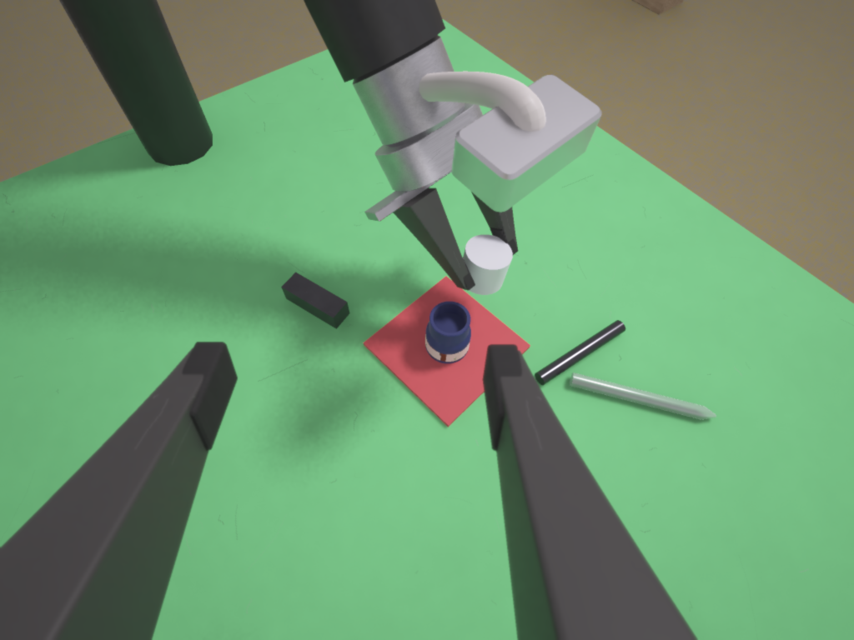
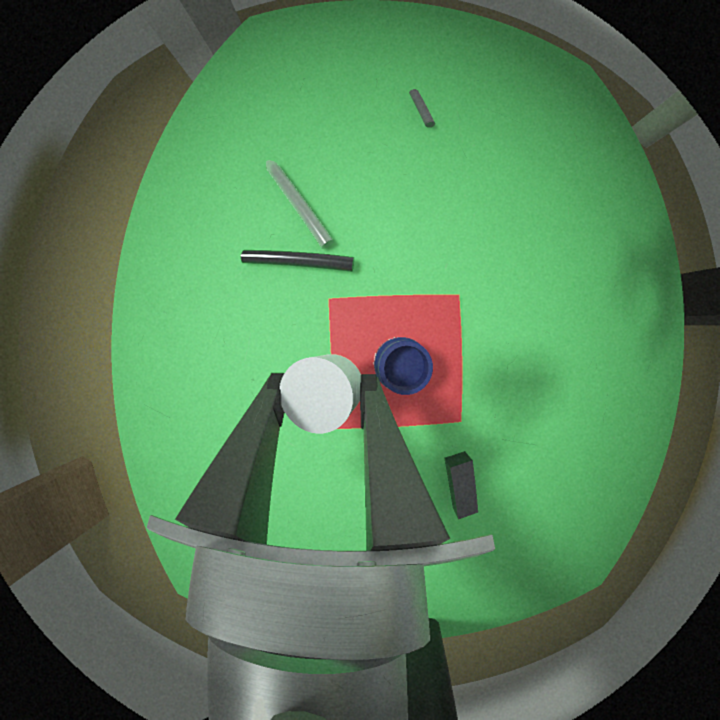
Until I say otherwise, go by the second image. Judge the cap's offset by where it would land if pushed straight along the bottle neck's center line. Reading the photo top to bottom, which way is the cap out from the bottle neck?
Toward the bottom

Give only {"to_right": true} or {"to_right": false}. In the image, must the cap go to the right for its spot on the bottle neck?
{"to_right": true}

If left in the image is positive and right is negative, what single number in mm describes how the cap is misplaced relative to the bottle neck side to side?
+39.2 mm

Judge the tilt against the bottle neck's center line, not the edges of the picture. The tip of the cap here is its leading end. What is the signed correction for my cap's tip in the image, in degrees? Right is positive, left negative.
-7°
